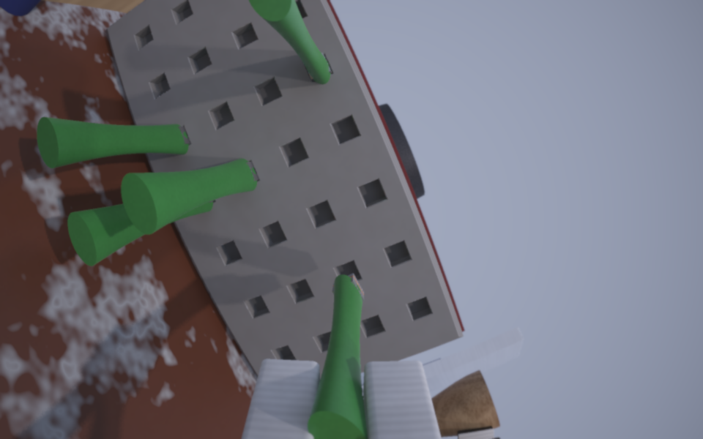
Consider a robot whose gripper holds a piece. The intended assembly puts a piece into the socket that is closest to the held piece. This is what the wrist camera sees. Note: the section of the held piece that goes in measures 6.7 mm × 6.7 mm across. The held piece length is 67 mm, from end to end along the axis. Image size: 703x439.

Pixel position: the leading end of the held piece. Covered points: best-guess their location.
[348, 285]
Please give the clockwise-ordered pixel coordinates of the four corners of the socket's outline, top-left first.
[333, 268], [353, 260], [361, 279], [342, 286]
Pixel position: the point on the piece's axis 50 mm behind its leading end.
[343, 375]
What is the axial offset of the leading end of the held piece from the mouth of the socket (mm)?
13.0 mm
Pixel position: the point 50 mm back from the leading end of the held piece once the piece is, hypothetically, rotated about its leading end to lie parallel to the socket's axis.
[334, 388]
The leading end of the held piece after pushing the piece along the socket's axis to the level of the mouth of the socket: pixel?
[350, 271]
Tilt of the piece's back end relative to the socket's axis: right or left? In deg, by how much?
Right, 1 deg
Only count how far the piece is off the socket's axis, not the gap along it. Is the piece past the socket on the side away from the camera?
No
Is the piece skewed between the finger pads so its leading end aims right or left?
Right
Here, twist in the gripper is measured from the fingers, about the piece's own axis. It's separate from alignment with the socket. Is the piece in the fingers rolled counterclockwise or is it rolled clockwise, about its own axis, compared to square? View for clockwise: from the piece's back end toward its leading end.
Counterclockwise
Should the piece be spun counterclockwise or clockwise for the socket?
Clockwise
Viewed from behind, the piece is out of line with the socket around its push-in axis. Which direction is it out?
Counterclockwise
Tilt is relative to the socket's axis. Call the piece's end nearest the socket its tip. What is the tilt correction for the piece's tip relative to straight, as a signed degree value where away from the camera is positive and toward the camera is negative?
-4°
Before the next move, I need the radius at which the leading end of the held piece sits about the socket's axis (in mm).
1.3 mm
